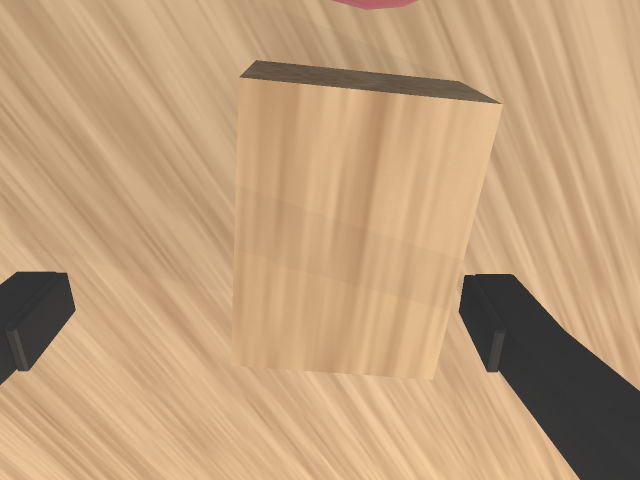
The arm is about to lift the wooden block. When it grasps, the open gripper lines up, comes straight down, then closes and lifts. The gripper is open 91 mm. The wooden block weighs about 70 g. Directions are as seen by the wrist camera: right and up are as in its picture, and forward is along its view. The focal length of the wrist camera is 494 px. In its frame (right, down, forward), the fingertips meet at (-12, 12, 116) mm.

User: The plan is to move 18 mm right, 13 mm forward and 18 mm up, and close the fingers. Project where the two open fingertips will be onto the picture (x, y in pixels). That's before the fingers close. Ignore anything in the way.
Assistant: (167, 216) and (515, 218)

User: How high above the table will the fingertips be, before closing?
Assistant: 12 mm

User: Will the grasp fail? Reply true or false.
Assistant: false
